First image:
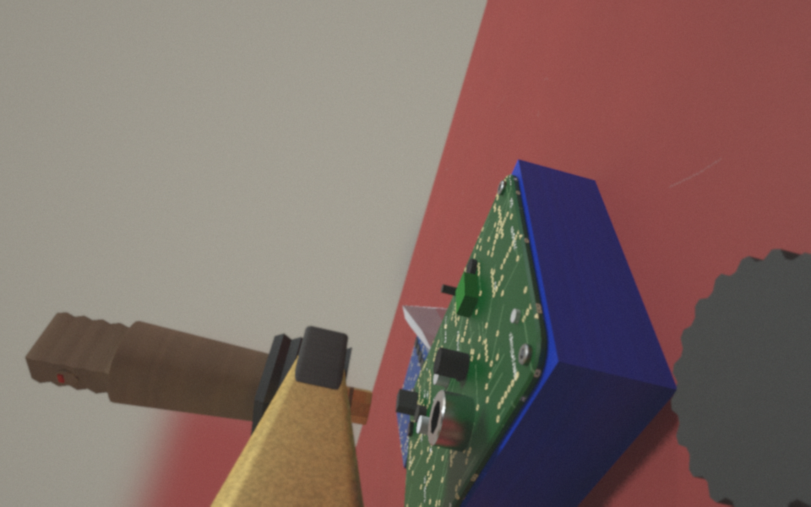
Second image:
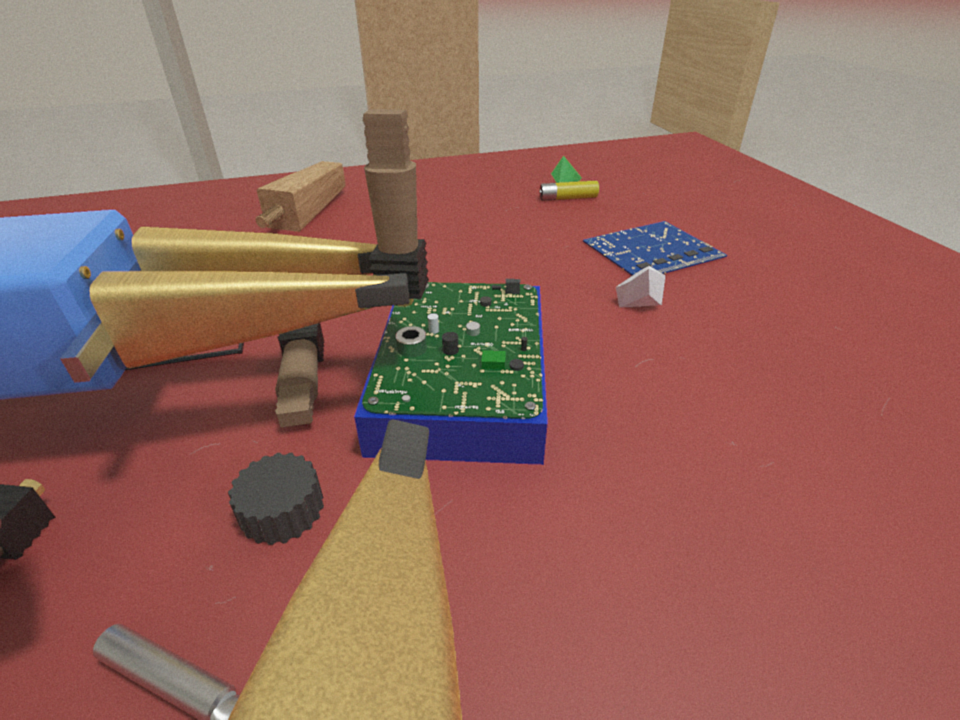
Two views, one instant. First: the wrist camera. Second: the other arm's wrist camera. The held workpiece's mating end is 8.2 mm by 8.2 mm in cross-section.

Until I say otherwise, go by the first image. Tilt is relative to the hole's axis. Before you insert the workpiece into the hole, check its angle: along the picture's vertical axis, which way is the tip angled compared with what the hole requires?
Up
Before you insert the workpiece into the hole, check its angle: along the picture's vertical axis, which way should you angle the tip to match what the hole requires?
Down
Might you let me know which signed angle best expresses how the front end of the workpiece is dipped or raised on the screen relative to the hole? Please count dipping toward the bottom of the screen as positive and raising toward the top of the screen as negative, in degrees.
-1.5°
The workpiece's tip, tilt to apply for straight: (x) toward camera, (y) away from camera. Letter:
y
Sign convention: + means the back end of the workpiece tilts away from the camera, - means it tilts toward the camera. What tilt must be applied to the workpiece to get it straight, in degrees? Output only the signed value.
-1.7
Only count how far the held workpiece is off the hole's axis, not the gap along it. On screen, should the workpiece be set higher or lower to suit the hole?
higher
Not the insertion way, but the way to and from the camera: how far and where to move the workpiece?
1.0 mm farther from the camera
